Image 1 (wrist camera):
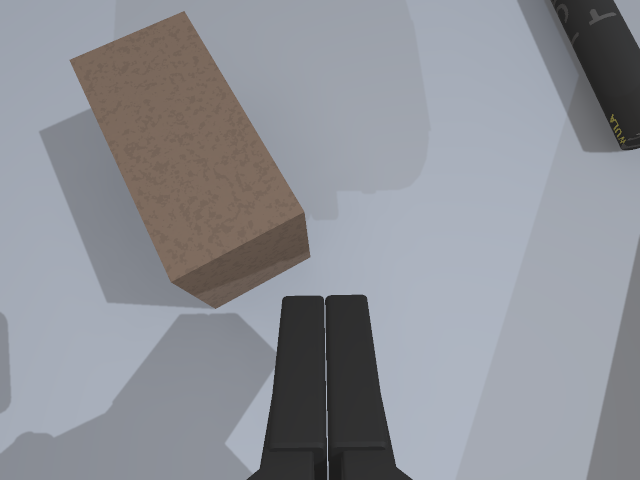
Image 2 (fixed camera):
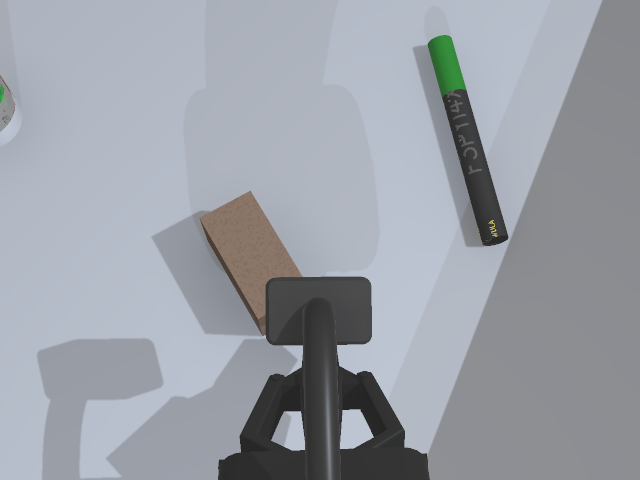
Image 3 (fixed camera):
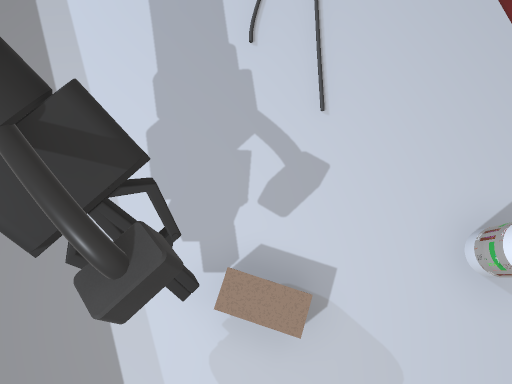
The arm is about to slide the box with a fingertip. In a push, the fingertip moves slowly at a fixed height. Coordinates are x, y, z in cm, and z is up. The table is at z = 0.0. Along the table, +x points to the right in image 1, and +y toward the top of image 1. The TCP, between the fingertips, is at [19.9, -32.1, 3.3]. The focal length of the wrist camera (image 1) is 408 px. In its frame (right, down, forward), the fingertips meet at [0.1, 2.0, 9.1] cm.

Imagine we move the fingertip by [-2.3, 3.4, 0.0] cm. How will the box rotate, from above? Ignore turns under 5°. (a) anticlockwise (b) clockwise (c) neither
c
